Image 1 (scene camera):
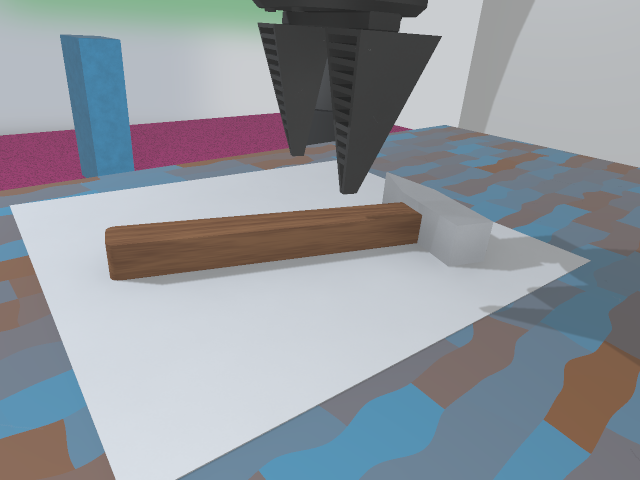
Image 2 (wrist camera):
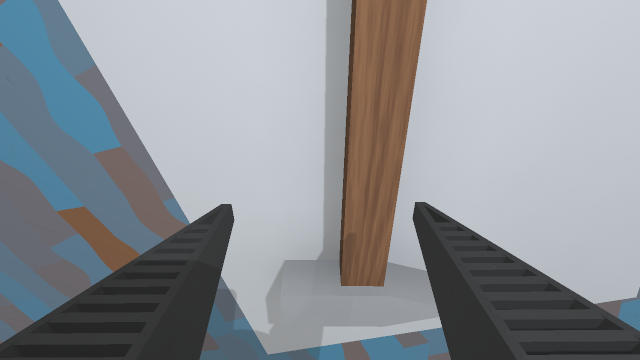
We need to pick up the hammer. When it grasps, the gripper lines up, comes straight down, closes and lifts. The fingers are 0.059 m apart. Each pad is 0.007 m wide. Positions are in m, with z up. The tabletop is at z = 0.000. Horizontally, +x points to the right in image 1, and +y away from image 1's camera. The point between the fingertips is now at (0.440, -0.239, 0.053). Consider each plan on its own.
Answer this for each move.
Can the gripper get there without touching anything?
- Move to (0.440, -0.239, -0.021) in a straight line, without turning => No
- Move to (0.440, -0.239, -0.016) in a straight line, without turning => No
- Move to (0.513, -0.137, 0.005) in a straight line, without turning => No
